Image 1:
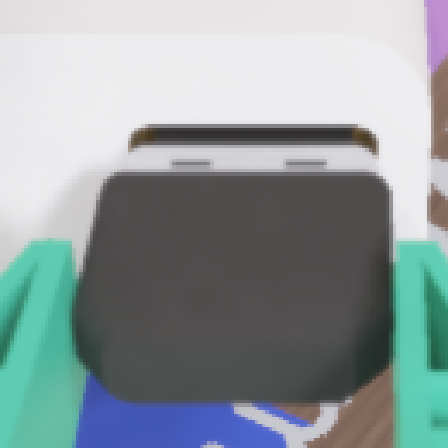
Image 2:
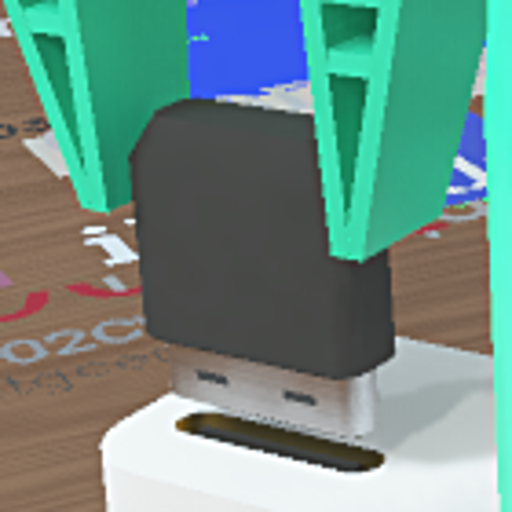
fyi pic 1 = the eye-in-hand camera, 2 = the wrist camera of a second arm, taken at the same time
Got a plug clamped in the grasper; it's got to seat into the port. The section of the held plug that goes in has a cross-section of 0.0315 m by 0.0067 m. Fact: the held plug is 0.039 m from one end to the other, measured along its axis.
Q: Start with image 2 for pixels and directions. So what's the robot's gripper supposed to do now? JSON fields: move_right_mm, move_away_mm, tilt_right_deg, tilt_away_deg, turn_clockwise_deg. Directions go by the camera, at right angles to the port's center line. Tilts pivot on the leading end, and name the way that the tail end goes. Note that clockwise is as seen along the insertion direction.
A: {"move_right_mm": 0.2, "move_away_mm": 0.1, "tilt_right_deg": 0, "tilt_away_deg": 0, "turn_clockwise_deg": 0}
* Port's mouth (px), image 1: (253, 148)
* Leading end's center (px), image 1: (251, 167)
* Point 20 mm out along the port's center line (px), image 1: (243, 242)
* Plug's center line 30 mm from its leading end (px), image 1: (234, 320)
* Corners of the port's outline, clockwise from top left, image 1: (126, 124), (378, 124), (378, 172), (131, 172)
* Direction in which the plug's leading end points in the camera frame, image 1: [0.03, -0.64, 0.77]
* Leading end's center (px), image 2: (273, 407)
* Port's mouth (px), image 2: (277, 441)
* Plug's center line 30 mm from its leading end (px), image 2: (255, 186)
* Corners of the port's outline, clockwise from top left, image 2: (164, 428), (198, 407), (395, 455), (362, 477)
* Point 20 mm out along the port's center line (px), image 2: (266, 296)
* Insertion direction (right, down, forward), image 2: [0.07, 0.96, 0.28]
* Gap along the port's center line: 4.8 mm
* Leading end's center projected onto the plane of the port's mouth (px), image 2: (276, 442)
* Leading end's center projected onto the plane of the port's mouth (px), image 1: (253, 147)
